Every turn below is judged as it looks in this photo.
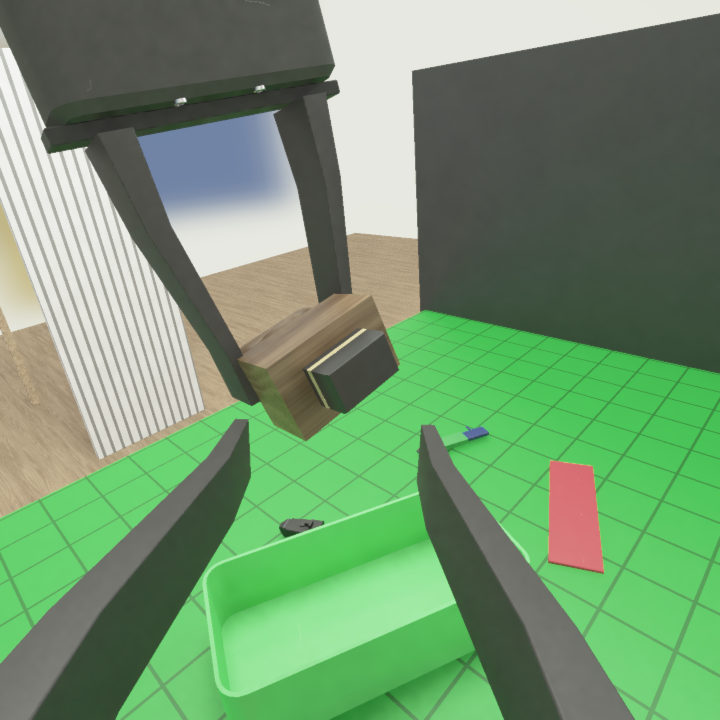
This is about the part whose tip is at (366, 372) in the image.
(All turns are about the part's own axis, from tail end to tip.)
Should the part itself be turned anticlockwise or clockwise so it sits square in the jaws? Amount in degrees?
Clockwise, 9 deg
